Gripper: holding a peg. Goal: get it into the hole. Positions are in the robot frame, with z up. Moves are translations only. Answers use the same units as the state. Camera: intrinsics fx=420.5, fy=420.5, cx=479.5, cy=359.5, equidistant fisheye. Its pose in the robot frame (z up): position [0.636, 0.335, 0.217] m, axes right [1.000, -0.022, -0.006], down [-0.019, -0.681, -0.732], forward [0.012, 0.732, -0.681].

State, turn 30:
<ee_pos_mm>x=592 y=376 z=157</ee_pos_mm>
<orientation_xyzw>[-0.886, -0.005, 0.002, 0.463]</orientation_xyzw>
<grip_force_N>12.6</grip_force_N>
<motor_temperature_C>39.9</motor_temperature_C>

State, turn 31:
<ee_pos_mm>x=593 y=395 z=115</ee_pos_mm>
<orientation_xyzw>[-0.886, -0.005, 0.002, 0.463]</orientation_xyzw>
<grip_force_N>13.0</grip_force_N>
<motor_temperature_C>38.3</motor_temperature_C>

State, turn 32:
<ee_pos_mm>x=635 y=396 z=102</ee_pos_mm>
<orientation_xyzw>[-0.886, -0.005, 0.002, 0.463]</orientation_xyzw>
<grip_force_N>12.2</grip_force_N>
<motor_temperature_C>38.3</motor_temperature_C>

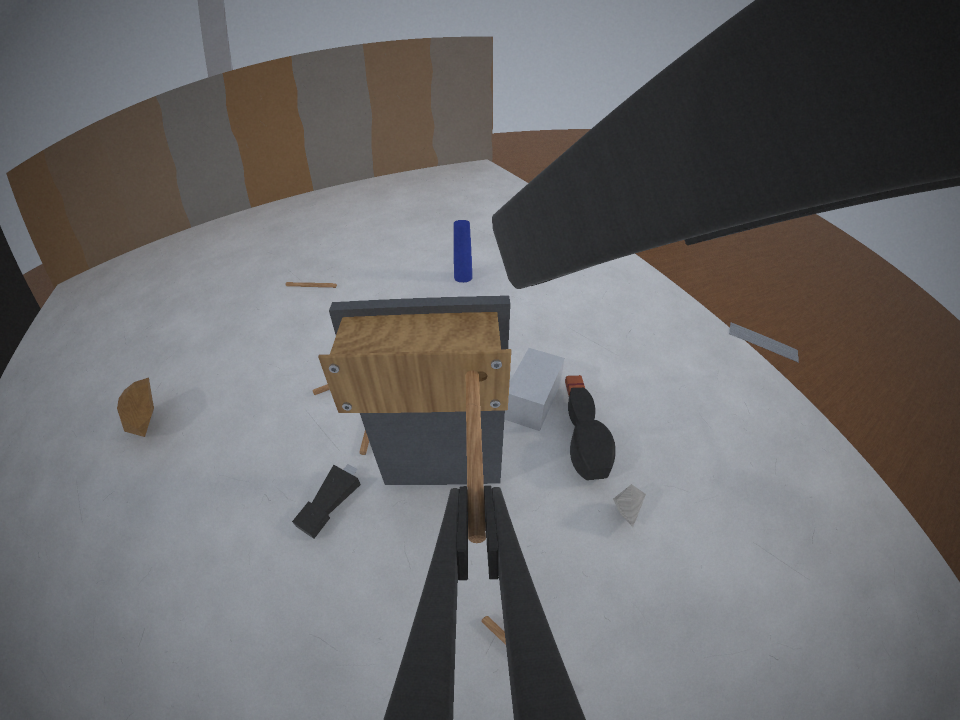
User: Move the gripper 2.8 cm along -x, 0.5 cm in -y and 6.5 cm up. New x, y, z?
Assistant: x=607 y=391 z=167

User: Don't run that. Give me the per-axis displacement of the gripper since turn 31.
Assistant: x=42 y=1 z=-13

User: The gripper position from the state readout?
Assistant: x=635 y=396 z=102

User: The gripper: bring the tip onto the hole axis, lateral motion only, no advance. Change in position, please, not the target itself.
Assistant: x=3 y=0 z=-2
